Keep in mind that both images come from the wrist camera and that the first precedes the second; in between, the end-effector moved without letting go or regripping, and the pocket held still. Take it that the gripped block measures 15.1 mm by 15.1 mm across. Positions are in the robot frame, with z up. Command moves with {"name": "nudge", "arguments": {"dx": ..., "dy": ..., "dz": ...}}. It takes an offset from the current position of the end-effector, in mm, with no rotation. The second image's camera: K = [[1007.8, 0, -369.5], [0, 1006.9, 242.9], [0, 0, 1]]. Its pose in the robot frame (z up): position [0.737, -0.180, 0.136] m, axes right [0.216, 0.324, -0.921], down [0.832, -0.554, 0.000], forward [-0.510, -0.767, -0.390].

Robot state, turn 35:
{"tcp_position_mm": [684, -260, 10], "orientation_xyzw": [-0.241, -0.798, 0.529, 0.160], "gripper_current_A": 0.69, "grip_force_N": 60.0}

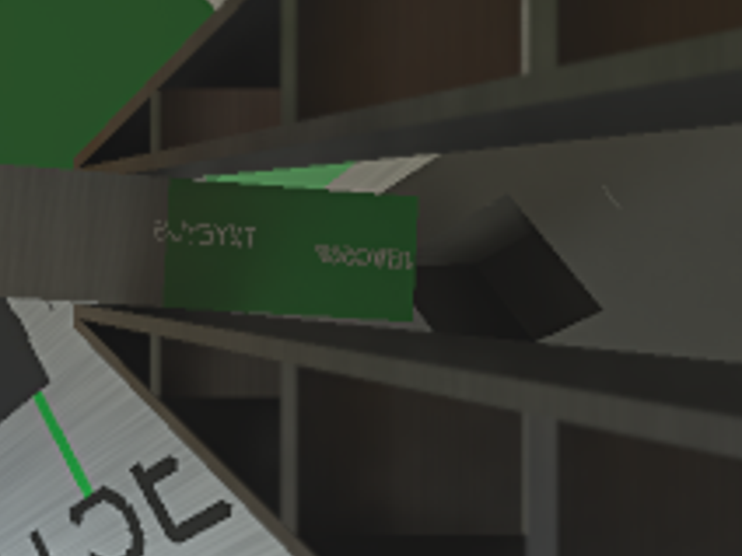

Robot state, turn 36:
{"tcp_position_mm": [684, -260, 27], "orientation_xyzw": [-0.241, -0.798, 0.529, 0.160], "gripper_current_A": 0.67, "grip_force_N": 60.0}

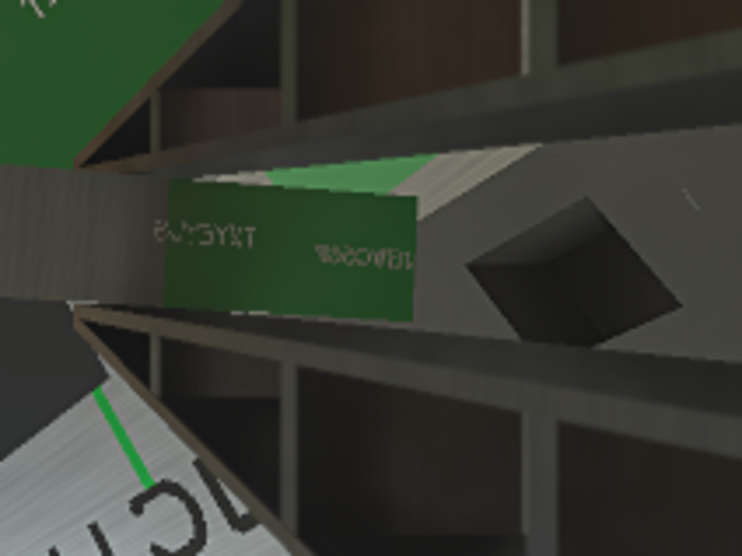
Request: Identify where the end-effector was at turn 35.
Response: [684, -260, 10]
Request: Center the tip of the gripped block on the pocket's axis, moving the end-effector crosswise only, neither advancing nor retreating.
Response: {"name": "nudge", "arguments": {"dx": 8, "dy": 7, "dz": 0}}
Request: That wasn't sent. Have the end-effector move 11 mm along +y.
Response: {"name": "nudge", "arguments": {"dx": 0, "dy": 11, "dz": 0}}
